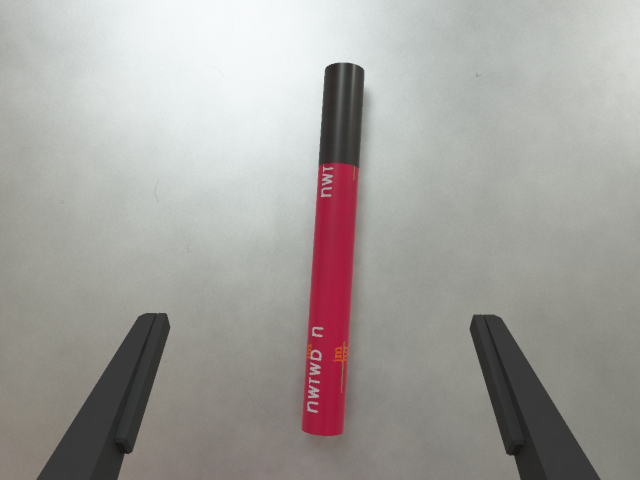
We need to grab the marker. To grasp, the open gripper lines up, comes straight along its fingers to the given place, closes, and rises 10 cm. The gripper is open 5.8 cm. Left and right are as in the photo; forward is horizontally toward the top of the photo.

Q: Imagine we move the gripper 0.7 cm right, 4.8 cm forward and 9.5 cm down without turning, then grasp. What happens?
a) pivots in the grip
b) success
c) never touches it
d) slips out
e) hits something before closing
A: b

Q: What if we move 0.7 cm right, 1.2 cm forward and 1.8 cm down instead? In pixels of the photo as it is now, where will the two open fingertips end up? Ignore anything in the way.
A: (226, 262) and (477, 263)

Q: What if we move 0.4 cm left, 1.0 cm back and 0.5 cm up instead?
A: (134, 377) and (456, 379)
